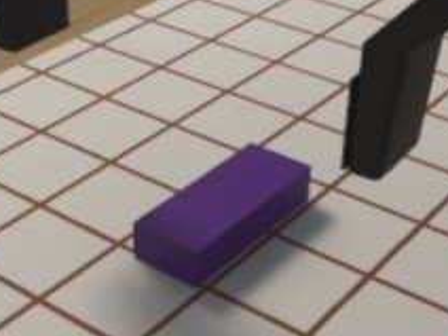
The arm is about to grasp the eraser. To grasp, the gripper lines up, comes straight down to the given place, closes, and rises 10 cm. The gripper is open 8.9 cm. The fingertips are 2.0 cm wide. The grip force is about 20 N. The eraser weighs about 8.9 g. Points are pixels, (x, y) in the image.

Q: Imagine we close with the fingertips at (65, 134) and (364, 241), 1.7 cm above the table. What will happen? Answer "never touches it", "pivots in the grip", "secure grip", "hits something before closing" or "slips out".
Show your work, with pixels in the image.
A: Way in: clear.
Between the pads: nothing. They close 0.6 cm short of it.
Answer: never touches it
